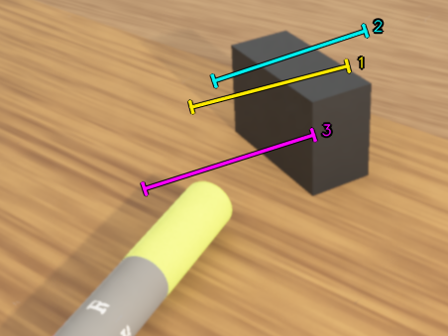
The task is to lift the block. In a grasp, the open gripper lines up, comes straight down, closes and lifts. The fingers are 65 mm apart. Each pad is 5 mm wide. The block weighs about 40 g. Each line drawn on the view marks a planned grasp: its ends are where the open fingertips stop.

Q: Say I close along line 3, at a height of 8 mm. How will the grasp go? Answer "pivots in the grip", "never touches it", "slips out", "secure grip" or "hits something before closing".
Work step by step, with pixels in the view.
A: Open fingertips: [144, 188] and [313, 134]
Way in: a finger hits the block at [311, 63].
Answer: hits something before closing
